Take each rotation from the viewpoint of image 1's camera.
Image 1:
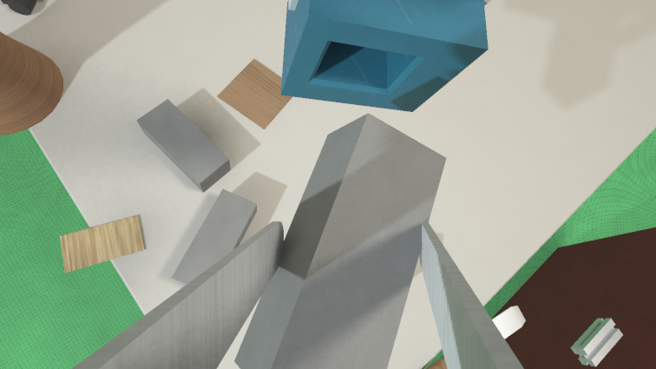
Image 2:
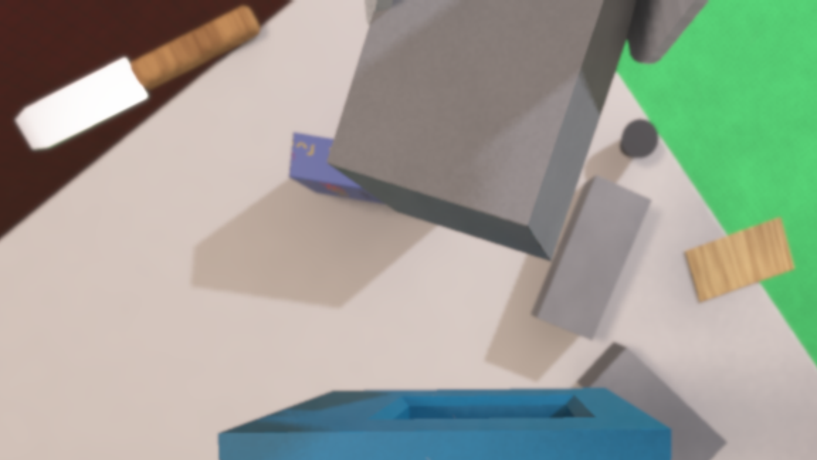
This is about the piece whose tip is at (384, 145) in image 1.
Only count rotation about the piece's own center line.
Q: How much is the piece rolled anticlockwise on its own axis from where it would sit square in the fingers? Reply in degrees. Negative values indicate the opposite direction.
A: -31.0
